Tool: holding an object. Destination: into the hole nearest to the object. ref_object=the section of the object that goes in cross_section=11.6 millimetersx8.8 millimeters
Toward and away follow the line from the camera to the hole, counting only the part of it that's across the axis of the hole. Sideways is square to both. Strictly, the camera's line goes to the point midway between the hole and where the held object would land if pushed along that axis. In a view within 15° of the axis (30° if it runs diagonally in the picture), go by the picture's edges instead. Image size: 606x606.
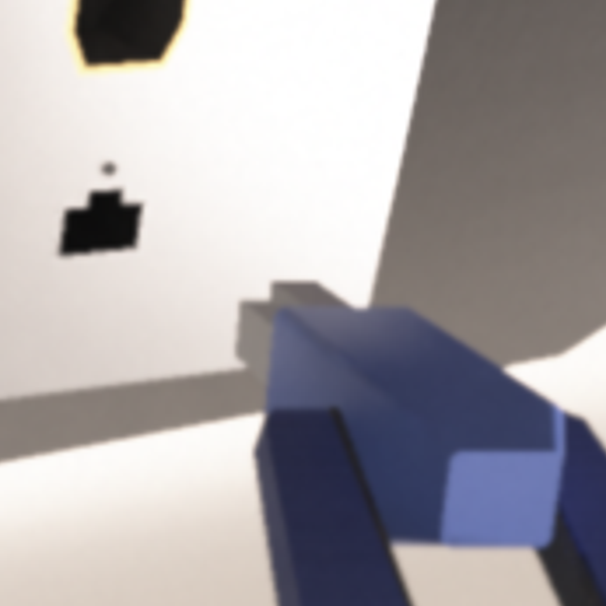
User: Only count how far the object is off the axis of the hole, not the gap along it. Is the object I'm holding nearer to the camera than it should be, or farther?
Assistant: It's nearer than it should be.
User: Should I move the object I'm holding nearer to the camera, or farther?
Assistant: I should move it farther.
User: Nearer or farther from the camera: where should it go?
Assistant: farther
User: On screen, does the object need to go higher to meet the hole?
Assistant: No
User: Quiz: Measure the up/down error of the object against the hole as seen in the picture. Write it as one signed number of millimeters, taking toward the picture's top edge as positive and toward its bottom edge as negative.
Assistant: +3.7 mm
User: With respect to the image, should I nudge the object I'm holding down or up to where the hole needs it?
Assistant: down
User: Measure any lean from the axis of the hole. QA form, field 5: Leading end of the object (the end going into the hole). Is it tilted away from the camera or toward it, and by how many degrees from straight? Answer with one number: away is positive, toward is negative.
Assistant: 19°
